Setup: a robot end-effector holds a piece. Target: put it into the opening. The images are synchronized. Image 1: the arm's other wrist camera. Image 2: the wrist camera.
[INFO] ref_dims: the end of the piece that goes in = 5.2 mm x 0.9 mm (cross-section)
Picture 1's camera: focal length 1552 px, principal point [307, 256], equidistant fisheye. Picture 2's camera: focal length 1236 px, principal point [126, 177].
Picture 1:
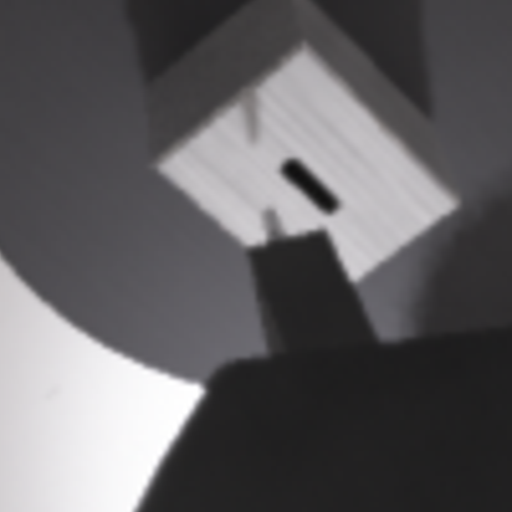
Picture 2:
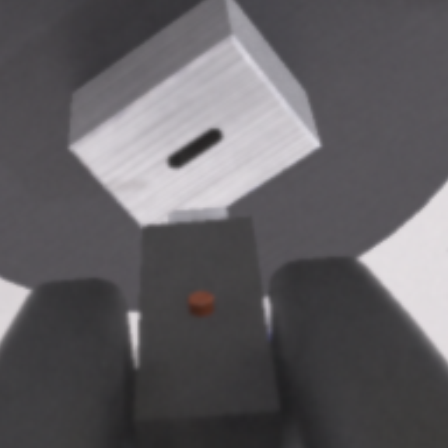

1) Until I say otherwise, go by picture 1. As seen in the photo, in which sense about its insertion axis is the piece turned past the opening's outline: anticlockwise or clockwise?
clockwise
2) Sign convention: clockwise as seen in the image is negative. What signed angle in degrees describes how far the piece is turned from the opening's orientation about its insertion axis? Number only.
-31.8
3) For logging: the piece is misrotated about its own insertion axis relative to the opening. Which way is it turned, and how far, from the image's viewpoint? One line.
clockwise 31.8 degrees
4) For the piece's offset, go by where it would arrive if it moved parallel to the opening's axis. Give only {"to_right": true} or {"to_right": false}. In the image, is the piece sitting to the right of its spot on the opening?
{"to_right": false}
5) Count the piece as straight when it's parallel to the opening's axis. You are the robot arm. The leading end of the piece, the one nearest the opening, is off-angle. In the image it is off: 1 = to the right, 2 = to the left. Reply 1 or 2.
2
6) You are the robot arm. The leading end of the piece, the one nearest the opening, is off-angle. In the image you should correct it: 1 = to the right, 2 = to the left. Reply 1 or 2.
1
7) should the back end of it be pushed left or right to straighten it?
left
